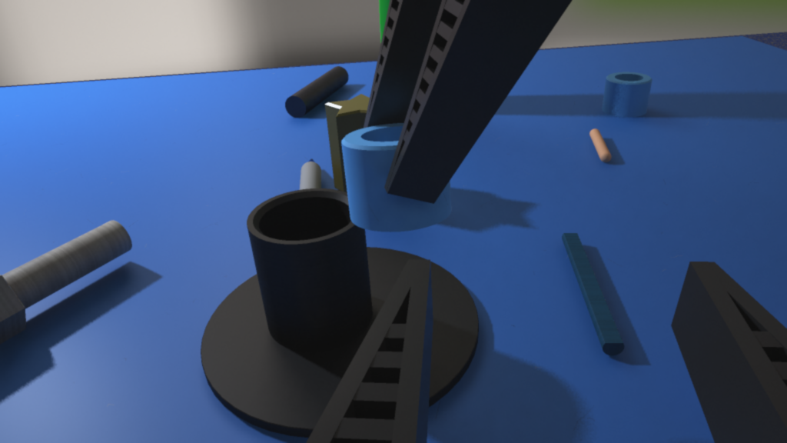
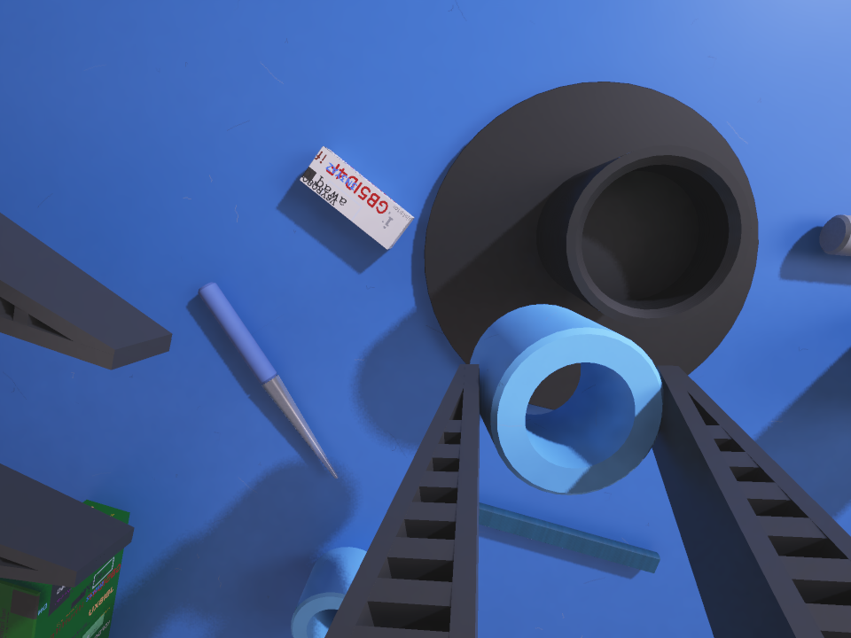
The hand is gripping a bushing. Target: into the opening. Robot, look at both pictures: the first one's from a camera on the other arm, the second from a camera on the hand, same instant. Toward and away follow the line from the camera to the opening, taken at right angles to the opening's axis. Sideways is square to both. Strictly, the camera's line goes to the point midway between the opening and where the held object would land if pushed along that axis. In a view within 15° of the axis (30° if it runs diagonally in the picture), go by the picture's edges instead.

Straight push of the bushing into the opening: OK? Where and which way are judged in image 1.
Not yet. Tilt the bushing's rear end 8° to the near side, pivoting on its leading end. Shift the bushing 35.1 mm left and 27.7 mm to the far side. Then guide it straight in.
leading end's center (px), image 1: (400,212)
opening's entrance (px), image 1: (305,213)
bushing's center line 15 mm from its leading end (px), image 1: (397,171)
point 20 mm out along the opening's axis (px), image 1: (298,167)
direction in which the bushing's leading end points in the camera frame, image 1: [0.08, 0.93, 0.35]
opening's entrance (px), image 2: (657,239)
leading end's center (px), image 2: (538,373)
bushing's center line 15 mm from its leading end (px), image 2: (558,393)
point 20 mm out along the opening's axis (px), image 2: (694,243)
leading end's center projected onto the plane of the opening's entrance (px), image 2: (531,360)
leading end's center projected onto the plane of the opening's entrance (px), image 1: (402,239)

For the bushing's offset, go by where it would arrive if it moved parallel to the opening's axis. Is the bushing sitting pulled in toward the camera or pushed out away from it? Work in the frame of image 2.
Pulled in toward the camera, 9.2 mm.

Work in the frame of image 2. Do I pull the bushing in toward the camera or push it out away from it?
Push it out away from the camera, 9.2 mm.
